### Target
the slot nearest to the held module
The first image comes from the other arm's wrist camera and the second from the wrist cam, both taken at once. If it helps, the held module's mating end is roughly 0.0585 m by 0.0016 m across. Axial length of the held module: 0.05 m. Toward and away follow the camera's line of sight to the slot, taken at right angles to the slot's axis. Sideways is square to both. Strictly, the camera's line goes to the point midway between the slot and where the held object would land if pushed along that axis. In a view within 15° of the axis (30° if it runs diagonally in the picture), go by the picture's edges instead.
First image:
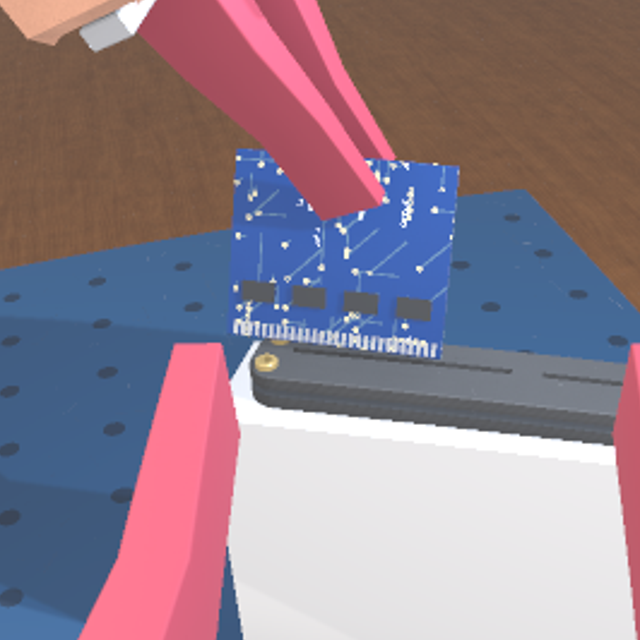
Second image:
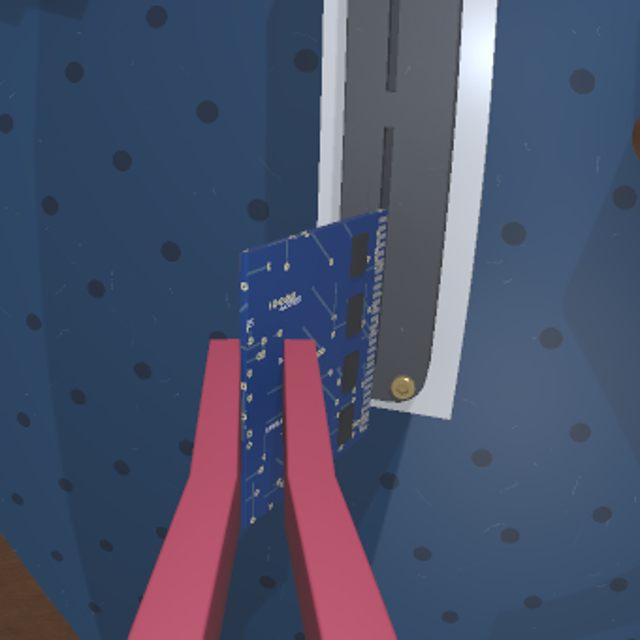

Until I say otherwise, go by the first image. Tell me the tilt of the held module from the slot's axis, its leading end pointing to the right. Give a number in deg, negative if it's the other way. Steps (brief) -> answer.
Leading end at (332, 345)
30 mm back along its center line: (339, 233)
If it were straight, that would be at (326, 244)
The difference has a component of 13.4 px to the right
At about 3.94 px/mm, that's 13.4 / 3.94 = 3.4 mm
Its tail end leans asin(3.4 / 30) = 7° that way, so its leading end points to the left
Answer: -7

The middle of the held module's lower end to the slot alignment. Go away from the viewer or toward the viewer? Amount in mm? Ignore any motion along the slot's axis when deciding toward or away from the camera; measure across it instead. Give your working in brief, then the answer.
The first image: leading end at (332, 345), slot at (400, 360)
The second image: leading end at (375, 327), slot at (381, 252)
Let g be the gap along the axis, d the offset away from the first image's camera, and s the offset to the right in the first image
s ≈ -17.7 mm
In the first image it looks 4.3 mm out along the axis: 0.84 g + 0.54 d + 0.02 s = 4.3
In the second image it looks 7.9 mm across the axis (right is positive): -0.77 d - 0.64 s = 7.9
Solving: g = 2.7 mm, d = 4.5 mm
Answer: toward, 4.5 mm

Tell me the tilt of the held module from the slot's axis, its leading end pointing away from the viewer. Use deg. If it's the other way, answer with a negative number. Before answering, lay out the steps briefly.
If it were straight, the held module would be seen about 58° from end-on
It's seen about 77° from end-on
Its tail end leans 77 - 58 = 19° away from the viewer, so its leading end points toward the viewer
Answer: -19
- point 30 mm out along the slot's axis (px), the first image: (398, 259)
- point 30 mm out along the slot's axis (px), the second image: (356, 294)
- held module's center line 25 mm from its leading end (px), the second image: (317, 360)
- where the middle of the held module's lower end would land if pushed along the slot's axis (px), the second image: (377, 323)
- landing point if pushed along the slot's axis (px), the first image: (332, 354)
